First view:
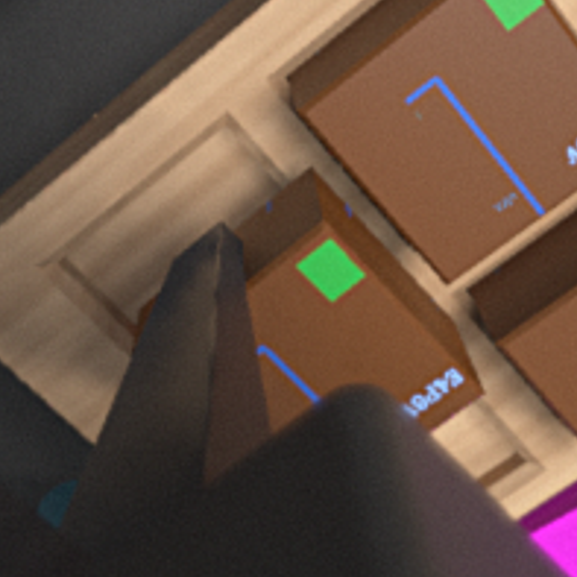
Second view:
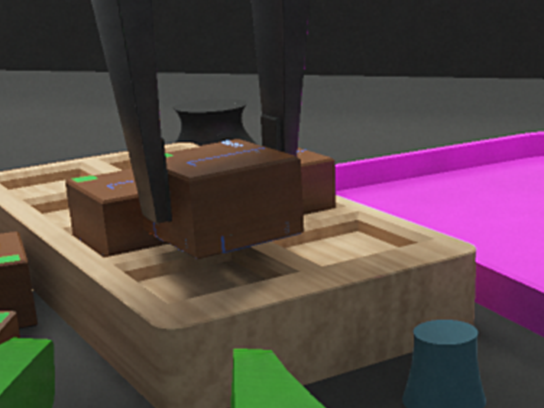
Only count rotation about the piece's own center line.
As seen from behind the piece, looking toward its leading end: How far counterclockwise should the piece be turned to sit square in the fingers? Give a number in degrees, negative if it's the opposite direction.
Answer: 0
